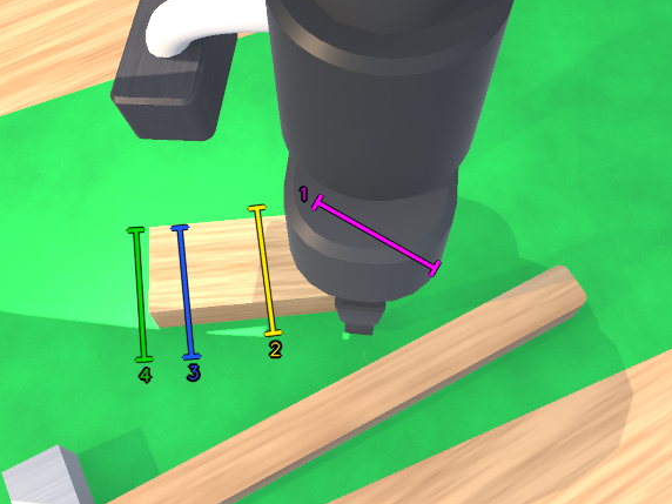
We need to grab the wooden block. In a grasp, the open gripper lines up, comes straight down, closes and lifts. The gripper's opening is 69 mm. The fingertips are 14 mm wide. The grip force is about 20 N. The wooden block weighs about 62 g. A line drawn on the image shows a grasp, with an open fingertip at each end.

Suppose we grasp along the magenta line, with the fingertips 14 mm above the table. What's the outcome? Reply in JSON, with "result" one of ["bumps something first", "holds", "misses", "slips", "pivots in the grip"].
{"result": "slips"}
